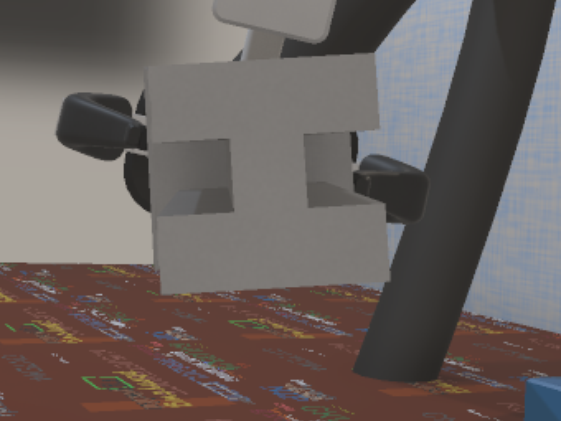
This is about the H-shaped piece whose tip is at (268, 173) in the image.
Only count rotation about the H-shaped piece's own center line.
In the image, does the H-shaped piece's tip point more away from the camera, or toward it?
toward

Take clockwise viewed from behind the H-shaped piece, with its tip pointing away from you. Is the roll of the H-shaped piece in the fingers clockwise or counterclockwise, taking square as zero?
clockwise

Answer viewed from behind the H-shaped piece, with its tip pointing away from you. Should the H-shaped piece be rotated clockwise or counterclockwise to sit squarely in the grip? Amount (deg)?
counterclockwise, 16°
